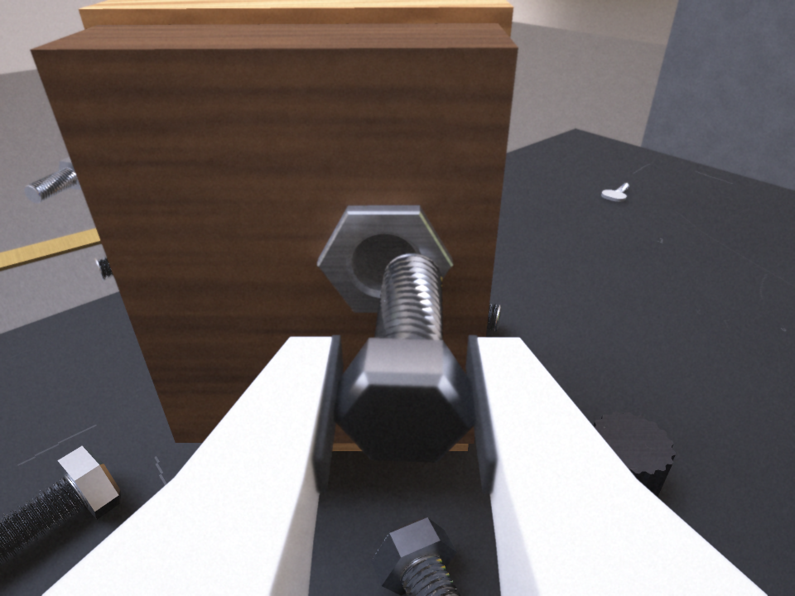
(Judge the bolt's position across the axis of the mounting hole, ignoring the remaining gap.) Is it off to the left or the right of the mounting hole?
right

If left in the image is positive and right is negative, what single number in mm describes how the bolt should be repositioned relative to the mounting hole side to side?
+5.6 mm

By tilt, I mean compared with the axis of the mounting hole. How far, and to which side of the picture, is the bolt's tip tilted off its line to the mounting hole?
2.7° to the right

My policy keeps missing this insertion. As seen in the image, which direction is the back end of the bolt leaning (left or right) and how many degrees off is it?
Left, 2.7 degrees

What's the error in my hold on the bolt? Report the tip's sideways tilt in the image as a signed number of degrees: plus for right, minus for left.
2.7°

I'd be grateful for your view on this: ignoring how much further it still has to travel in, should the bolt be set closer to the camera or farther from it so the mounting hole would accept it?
closer

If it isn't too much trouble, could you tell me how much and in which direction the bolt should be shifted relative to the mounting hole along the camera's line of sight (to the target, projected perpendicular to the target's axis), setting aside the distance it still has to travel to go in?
2.1 mm toward the camera
